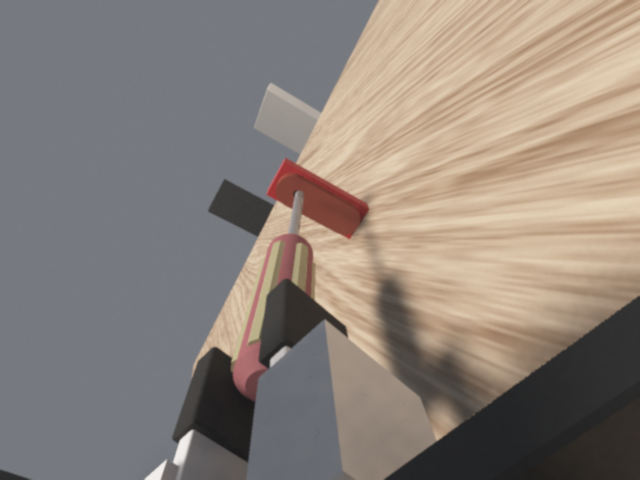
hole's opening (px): (297, 194)
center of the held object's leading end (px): (299, 194)
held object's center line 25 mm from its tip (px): (297, 211)
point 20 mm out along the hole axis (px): (296, 206)
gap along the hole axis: 4 mm
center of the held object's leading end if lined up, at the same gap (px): (297, 196)
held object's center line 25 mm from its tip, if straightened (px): (298, 210)
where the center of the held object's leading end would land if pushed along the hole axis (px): (299, 192)

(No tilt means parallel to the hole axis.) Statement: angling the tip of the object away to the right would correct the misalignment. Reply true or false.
false

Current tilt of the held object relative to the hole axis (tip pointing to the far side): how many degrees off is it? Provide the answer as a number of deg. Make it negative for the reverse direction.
-1

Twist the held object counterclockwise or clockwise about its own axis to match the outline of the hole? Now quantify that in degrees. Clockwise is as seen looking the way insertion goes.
Unclear from this view: somewhere between 2 degrees clockwise and 26 degrees counterclockwise. A closer look or another angle would help.
